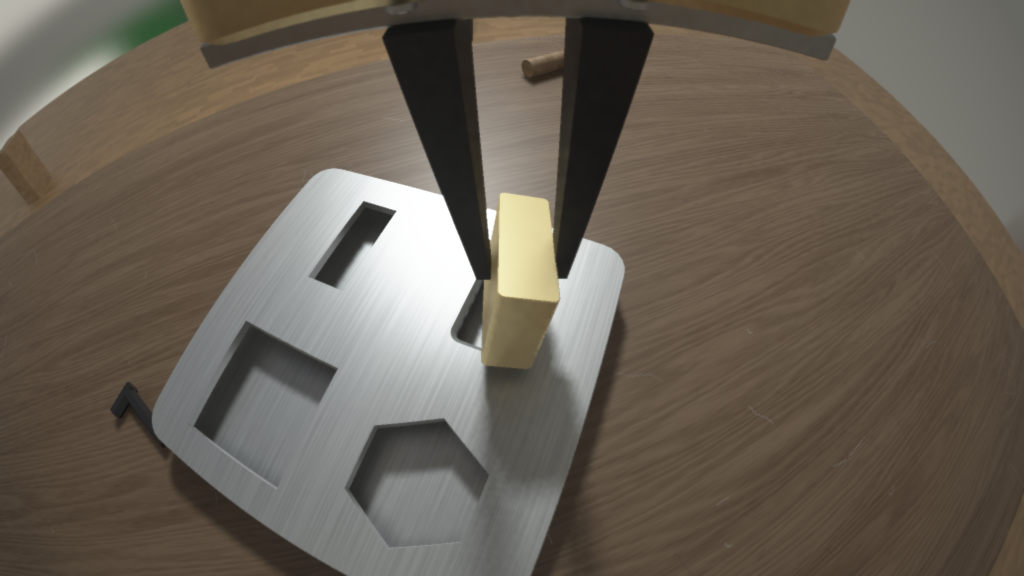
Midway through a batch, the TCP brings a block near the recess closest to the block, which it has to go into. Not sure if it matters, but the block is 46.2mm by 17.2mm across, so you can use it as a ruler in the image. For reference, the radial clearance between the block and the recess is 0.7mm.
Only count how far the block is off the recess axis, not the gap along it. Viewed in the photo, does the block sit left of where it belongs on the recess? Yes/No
No
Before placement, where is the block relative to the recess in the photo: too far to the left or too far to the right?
It's too far to the right.
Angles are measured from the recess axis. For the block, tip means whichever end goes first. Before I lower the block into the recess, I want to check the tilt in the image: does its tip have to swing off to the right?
Yes
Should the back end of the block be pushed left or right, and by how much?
Left, 8°
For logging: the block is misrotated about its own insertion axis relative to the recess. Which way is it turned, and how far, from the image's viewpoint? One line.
counterclockwise 20 degrees
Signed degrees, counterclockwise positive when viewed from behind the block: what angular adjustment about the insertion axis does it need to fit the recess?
-20
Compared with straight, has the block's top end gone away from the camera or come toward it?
Away
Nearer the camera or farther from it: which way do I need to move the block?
Farther from it.
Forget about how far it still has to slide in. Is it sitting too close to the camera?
Yes
